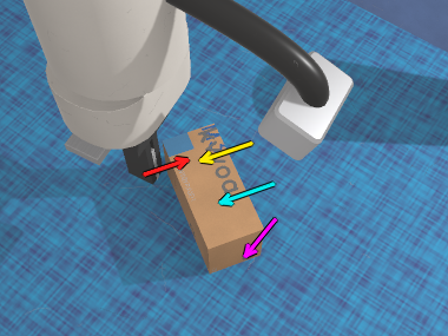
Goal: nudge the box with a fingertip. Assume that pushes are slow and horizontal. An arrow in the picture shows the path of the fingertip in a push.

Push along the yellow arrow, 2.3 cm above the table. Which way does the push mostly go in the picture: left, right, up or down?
left

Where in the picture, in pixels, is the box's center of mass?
(212, 198)

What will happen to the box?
It slides, and turns counterclockwise by about 25° (seen from above).
